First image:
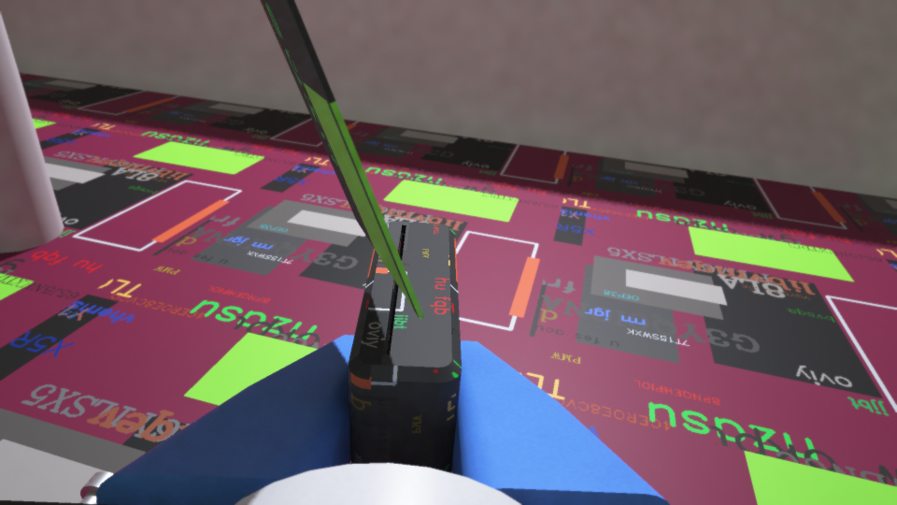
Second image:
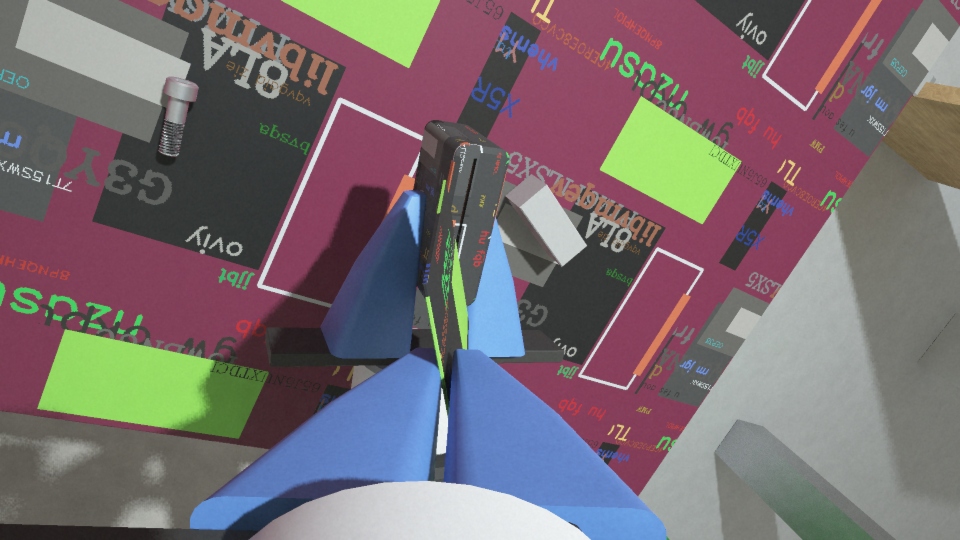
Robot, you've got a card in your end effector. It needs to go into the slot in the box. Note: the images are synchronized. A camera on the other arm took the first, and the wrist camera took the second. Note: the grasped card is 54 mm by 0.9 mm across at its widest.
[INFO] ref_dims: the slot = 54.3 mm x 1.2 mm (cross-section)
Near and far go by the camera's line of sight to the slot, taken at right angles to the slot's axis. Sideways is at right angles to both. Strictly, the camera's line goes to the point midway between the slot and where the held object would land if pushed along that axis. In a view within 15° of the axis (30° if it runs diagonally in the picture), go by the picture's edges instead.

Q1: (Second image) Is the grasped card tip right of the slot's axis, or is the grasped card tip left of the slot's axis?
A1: Left
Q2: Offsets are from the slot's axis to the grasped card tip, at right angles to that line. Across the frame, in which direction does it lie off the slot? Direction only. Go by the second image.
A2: left
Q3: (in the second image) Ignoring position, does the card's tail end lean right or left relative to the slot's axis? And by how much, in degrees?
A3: Left, 14 degrees
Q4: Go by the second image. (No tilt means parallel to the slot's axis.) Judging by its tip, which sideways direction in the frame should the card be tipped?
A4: Left
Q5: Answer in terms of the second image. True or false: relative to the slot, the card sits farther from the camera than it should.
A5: True
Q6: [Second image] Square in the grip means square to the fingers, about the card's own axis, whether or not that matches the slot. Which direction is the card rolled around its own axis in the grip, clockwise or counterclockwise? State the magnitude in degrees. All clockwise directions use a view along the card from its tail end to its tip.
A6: Counterclockwise, 10 degrees
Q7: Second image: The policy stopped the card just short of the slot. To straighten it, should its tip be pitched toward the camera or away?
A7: Its tip should be pitched toward the camera.
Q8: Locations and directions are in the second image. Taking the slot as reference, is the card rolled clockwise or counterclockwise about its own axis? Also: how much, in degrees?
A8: Counterclockwise, 20 degrees
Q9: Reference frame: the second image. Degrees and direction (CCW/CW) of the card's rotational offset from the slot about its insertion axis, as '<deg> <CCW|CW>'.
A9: 20 CCW
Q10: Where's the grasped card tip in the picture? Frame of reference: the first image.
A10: (383, 259)
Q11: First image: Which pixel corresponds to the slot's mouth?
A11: (396, 277)
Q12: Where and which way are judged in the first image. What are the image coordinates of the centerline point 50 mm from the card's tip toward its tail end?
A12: (278, 13)
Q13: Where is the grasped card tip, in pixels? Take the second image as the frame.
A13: (456, 254)
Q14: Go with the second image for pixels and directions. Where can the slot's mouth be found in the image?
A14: (459, 231)
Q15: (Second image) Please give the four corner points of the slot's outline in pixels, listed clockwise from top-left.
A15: (473, 161), (476, 161), (446, 295), (443, 295)
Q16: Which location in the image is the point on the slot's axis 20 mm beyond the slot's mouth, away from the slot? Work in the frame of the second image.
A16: (479, 254)
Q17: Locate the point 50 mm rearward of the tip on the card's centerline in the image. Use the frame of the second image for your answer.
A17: (451, 319)
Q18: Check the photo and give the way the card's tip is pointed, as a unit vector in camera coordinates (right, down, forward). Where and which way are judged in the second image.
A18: [-0.01, -0.39, 0.92]
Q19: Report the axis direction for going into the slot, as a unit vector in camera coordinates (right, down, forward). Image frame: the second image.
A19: [-0.36, -0.43, 0.83]
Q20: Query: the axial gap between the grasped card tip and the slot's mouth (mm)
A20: 8 mm
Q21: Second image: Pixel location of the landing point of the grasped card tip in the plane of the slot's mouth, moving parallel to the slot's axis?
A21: (449, 245)
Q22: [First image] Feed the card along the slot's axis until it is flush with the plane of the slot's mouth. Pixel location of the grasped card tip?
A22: (383, 290)
